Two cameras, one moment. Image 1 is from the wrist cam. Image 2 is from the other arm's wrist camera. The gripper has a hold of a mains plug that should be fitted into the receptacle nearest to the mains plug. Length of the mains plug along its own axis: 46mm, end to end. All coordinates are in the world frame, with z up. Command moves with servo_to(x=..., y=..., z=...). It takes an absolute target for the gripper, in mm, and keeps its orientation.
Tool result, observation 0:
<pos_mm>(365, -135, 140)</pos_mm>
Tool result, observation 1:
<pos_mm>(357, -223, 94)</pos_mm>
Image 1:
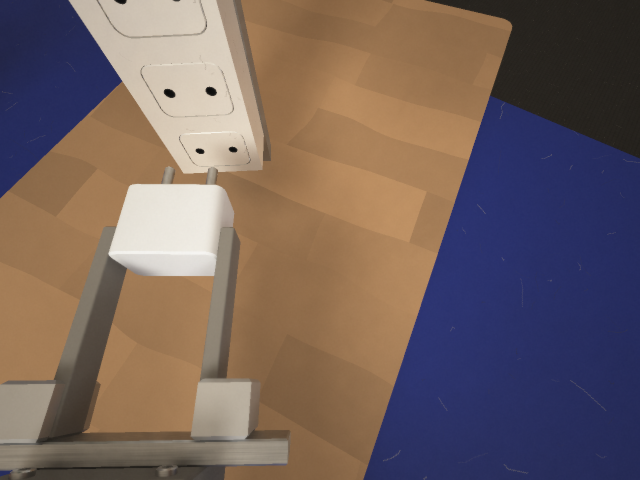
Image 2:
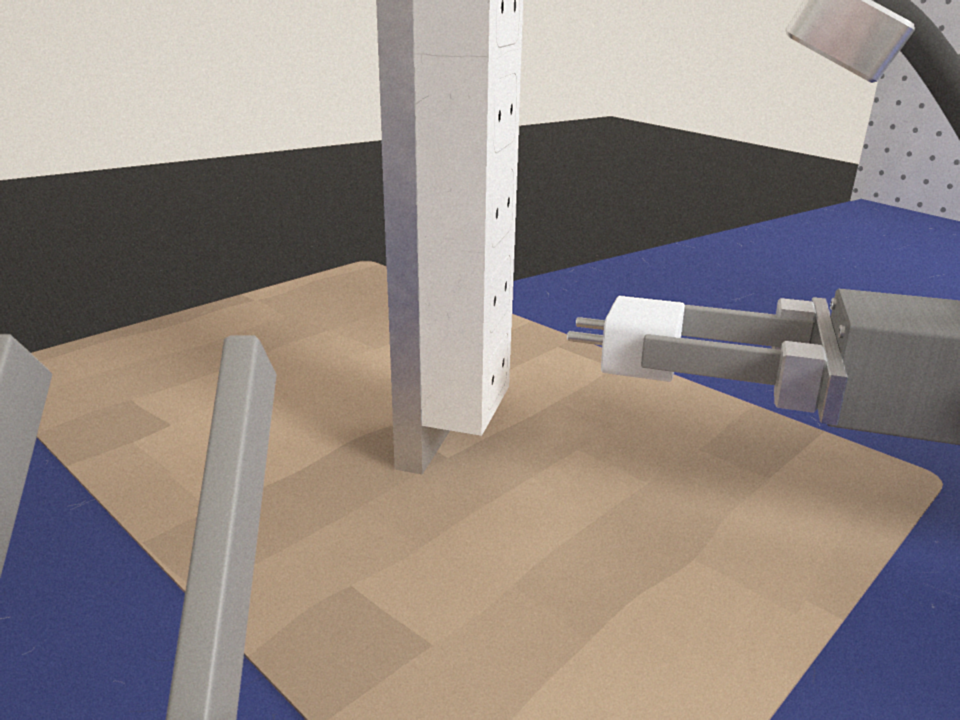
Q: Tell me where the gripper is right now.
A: (357, -223, 94)

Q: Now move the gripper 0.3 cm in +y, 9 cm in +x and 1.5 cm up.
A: servo_to(x=447, y=-220, z=109)

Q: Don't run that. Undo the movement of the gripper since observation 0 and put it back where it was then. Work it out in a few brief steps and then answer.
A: Now at (357, -223, 94)
Move by (8, 88, 46)
x: 357 + 8 = 365
y: -223 + 88 = -135
z: 94 + 46 = 140
So: servo_to(x=365, y=-135, z=140)
